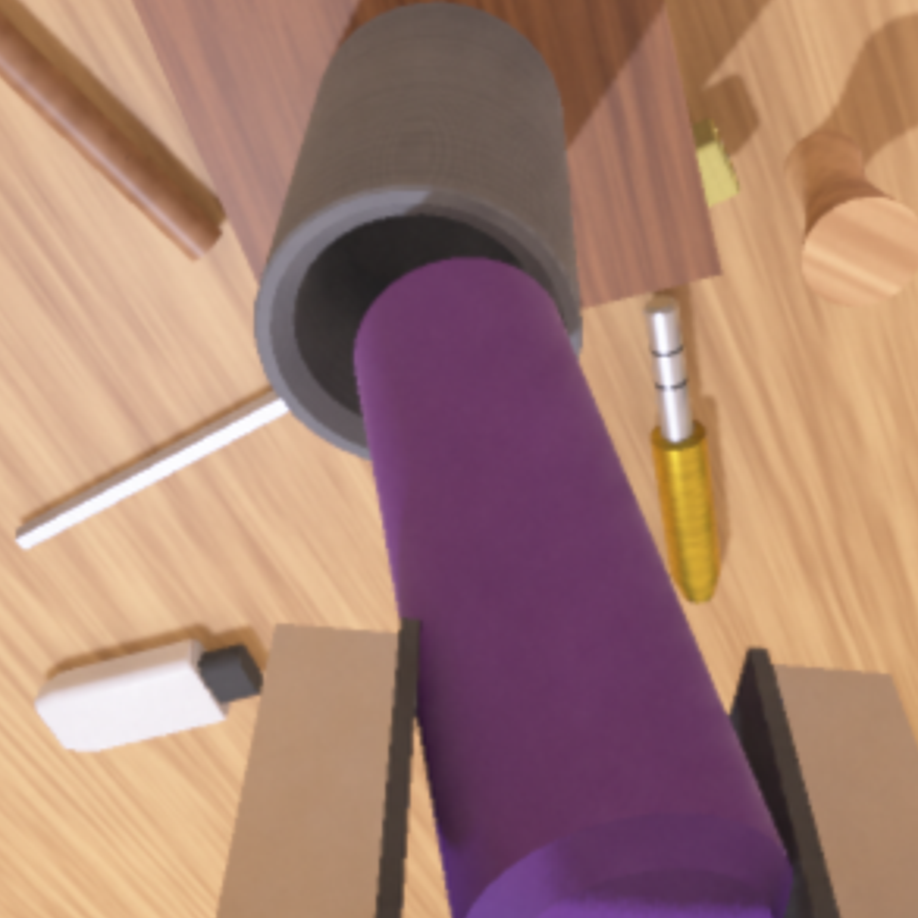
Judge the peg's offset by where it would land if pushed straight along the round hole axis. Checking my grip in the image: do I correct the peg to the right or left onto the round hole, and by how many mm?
Left, 4 mm
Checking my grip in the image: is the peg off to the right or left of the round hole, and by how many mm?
Right, 4 mm
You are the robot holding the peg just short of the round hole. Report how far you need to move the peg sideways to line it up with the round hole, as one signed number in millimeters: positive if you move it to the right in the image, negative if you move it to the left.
-4 mm
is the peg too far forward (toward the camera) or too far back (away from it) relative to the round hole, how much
too far forward, 3 mm
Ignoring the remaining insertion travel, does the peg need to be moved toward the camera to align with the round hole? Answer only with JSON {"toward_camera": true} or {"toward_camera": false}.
{"toward_camera": false}
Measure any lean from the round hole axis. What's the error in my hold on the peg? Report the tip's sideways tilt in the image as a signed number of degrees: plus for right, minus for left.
-10°
